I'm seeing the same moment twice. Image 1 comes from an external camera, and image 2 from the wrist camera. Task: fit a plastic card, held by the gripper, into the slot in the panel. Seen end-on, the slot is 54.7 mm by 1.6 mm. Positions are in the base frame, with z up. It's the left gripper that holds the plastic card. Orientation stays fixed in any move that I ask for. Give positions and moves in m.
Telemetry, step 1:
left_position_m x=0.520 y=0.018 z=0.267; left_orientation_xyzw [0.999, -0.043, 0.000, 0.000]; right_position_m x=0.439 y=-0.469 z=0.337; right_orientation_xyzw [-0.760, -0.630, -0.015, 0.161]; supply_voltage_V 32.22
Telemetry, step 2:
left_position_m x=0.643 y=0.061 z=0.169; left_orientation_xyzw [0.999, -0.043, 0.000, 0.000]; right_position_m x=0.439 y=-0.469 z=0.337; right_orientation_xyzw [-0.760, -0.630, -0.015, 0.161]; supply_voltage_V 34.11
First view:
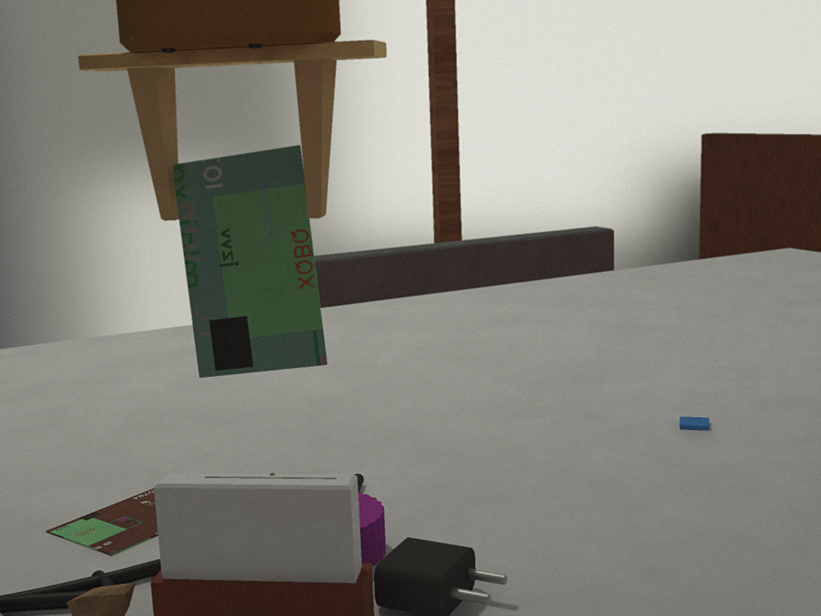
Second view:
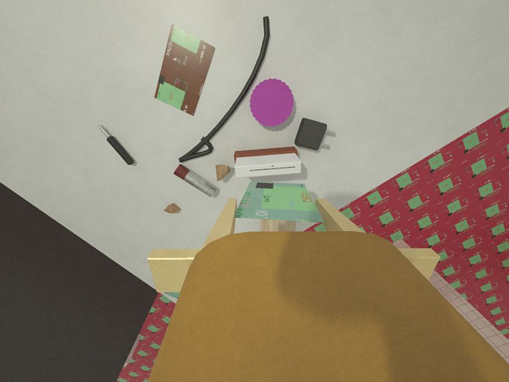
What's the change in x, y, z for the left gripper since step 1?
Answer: x=0.123 y=0.043 z=-0.098
